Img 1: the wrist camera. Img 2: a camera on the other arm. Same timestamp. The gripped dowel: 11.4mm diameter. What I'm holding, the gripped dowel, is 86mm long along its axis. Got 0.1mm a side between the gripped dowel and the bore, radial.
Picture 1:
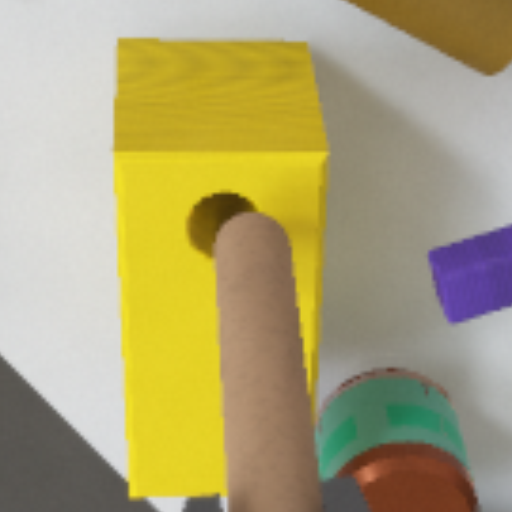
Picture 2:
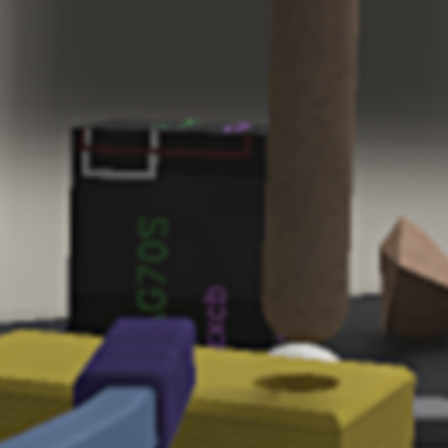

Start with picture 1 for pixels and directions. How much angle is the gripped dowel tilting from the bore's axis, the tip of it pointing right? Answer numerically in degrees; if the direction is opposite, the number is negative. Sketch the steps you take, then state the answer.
Tip at (251, 233)
50 mm back along its center line: (268, 423)
If it were straight, that would be at (270, 423)
The difference has a component of 2.1 px left
At about 7.85 px/mm, that's 2.1 / 7.85 = 0.3 mm
Its rear end leans asin(0.3 / 50) = 0° that way
Answer: 0
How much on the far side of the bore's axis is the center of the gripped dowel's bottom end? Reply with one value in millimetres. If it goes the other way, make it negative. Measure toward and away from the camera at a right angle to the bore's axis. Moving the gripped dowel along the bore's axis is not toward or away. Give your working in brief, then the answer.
Picture 1: tip at (251, 233), bore at (225, 228)
Picture 2: tip at (304, 343), bore at (296, 381)
Let g be the gap along the axis, d the offset away from picture 1's camera, and s the offset to the right in picture 1
s ≈ 3.8 mm
In picture 1 it looks 1.0 mm out along the axis: 0.47 g + 0.88 d - 0.01 s = 1.0
In picture 2 it looks 5.0 mm out along the axis: 0.98 g + 0.06 d - 0.21 s = 5.0
Solving: g = 6.0 mm, d = -2.0 mm
Answer: -2.0
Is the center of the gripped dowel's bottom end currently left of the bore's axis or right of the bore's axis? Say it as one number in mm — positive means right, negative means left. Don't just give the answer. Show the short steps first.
Tip at (251, 233), bore at (225, 228)
Gap along the axis ≈ 6.1 mm
Pushed straight in, it lands at (249, 214)
Its miss has a component of 24.8 px right
Scale that way ≈ 6.49 px/mm
Offset = 24.8 / 6.49 = 3.8 mm
Answer: 3.8
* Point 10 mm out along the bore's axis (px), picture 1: (228, 260)
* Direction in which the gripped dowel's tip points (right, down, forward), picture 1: [-0.09, -0.66, 0.75]
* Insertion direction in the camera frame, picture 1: [-0.09, -0.66, 0.75]
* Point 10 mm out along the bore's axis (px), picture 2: (298, 308)
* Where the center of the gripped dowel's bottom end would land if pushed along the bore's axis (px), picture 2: (303, 389)
